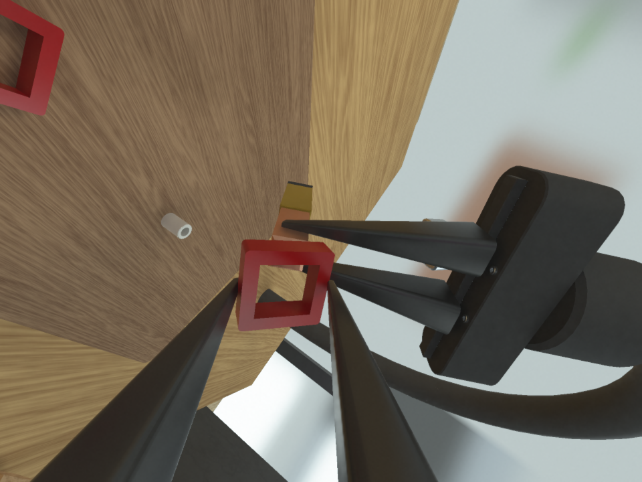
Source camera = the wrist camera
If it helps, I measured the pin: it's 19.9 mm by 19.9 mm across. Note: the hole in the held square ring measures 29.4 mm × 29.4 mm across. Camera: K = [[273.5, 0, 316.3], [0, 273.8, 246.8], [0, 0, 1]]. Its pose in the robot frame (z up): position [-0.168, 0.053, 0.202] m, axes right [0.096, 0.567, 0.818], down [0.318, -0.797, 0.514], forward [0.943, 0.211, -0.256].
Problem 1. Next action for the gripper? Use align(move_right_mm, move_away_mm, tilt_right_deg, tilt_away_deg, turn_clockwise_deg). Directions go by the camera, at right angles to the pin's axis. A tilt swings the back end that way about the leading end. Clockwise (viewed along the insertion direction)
align(1.2, -8.1, -20, 6, 0)
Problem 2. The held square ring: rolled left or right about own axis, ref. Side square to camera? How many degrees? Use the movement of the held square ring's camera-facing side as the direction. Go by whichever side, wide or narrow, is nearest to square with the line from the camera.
Right, 30°
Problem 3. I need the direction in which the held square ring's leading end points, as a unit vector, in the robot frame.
[0.63, 0.30, -0.71]
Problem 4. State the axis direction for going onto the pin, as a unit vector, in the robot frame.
[0.69, 0.55, -0.47]
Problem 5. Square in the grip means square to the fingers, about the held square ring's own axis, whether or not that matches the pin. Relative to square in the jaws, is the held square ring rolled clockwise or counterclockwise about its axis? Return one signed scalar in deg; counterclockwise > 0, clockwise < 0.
-9
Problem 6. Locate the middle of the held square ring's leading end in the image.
(280, 278)
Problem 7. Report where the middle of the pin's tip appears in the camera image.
(287, 255)
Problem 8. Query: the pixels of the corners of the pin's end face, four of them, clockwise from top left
(274, 239), (304, 244), (299, 270), (270, 265)
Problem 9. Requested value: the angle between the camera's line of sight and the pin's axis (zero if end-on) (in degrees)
29°
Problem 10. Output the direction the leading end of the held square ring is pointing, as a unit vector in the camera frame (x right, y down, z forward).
[-0.35, -0.40, 0.84]
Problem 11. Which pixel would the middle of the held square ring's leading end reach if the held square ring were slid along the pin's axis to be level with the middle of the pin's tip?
(282, 267)
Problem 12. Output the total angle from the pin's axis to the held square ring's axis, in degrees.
20°
